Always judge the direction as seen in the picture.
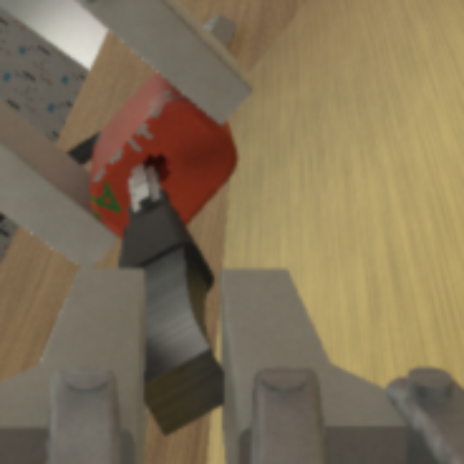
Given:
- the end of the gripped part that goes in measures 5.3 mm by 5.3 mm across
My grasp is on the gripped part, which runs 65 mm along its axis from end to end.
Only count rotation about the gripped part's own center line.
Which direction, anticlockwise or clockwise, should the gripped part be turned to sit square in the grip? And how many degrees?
Clockwise, 27 degrees

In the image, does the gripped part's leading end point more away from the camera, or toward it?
Away

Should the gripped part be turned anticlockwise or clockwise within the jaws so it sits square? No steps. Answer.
Clockwise
